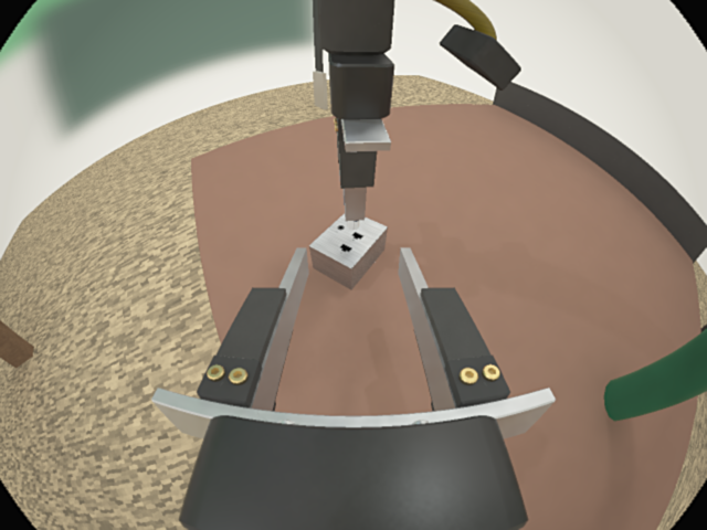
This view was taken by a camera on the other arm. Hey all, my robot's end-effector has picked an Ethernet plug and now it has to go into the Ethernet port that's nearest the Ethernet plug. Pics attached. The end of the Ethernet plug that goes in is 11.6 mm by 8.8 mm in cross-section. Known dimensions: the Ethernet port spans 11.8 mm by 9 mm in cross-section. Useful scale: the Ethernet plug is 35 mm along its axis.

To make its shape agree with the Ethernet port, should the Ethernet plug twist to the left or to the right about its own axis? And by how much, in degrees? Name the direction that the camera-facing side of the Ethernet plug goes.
Hard to tell from this view: somewhere between 22° left and 13° right. A closer look or another angle would help.

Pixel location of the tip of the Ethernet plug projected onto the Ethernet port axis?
[358, 226]

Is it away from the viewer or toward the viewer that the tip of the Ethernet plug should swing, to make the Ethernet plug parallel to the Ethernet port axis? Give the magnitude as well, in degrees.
Can't tell exactly from this view: somewhere between 21° toward and 13° away. I'd look again from closer, or from another side.

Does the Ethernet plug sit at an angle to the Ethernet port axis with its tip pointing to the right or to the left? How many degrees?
Unclear from this view: somewhere between 26° left and 7° right. I'd look again from closer, or from another side.

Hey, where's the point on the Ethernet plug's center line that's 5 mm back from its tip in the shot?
[353, 223]

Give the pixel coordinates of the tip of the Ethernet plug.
[352, 226]

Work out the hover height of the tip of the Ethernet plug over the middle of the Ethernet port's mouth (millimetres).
13 mm

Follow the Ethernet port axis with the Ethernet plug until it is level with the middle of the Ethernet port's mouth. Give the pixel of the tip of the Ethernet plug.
[352, 235]

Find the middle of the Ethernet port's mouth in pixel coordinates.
[357, 235]

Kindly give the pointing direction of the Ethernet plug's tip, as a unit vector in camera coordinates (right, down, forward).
[-0.04, 0.54, 0.84]
